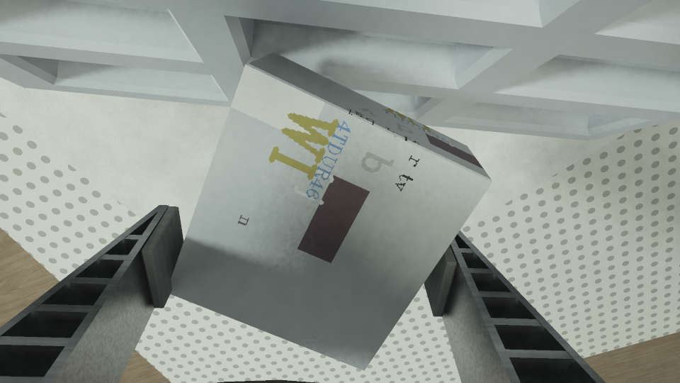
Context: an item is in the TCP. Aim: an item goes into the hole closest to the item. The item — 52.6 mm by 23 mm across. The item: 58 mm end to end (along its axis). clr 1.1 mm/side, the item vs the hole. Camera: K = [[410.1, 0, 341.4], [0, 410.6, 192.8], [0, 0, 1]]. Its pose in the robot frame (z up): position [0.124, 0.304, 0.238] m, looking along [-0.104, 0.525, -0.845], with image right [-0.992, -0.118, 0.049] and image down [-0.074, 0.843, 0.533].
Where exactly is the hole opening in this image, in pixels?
(362, 59)
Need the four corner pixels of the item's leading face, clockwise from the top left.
(245, 62), (272, 51), (467, 145), (493, 180)
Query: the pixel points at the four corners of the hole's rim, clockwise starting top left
(235, 21), (499, 51), (454, 86), (250, 65)
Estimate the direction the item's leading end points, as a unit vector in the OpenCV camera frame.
[0.42, -0.82, -0.39]
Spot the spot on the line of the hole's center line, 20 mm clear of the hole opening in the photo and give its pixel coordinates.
(356, 143)
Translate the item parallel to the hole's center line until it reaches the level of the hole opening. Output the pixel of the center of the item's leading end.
(378, 47)
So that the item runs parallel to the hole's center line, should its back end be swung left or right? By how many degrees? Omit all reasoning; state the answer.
right, 22°
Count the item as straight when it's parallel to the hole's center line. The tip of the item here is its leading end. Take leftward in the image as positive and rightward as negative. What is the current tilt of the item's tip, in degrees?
-22°
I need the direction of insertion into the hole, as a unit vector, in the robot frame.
[0.00, -0.83, -0.56]
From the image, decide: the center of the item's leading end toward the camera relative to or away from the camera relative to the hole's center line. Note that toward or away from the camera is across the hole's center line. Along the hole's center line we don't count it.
toward
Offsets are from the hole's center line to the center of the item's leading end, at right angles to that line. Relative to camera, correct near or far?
Far
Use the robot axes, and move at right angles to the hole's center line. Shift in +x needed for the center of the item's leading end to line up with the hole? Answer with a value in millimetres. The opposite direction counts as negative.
2
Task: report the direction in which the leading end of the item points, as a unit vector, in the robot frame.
[-0.32, -0.95, -0.08]
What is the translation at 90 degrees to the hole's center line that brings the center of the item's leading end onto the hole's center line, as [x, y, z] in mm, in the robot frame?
[2.3, 4.3, -6.3]
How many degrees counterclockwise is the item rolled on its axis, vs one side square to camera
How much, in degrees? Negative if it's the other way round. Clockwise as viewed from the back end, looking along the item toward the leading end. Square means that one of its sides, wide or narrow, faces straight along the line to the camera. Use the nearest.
-6
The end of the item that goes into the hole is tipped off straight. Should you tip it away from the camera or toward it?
away
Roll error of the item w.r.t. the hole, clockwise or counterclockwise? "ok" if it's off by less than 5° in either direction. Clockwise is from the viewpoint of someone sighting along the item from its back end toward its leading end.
ok
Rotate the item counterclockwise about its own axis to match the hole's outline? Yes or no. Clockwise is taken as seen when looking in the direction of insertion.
no
